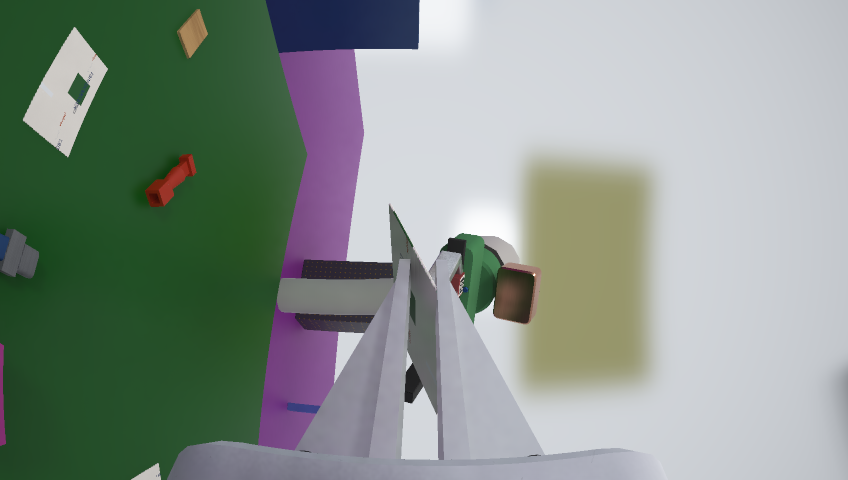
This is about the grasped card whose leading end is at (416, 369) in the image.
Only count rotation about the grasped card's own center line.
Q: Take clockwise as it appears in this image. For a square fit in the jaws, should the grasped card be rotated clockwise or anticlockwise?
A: clockwise
